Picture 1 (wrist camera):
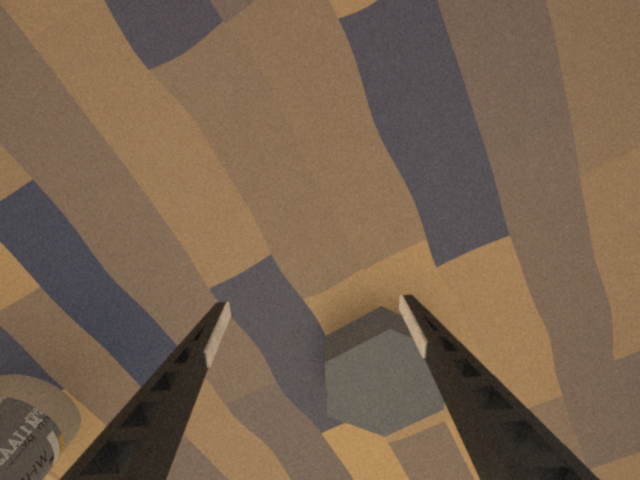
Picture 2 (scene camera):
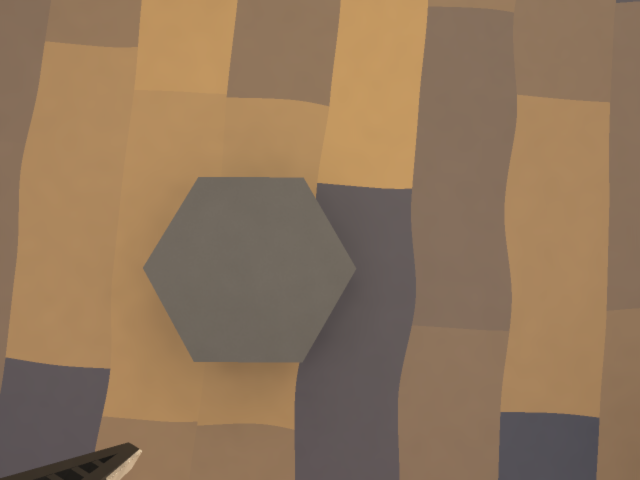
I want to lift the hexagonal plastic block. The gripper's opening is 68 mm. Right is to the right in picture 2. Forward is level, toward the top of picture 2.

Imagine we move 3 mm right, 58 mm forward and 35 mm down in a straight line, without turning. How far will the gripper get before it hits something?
About 47 mm
